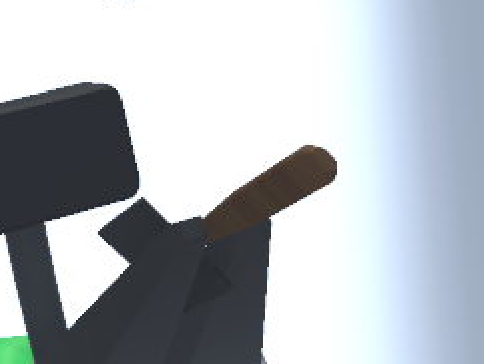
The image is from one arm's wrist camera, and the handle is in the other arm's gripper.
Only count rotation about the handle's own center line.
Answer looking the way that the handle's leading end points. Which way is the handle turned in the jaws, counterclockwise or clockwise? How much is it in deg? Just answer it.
clockwise, 30°

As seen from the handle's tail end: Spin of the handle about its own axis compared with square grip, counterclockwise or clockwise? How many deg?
clockwise, 30°

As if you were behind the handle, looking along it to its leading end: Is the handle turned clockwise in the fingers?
yes
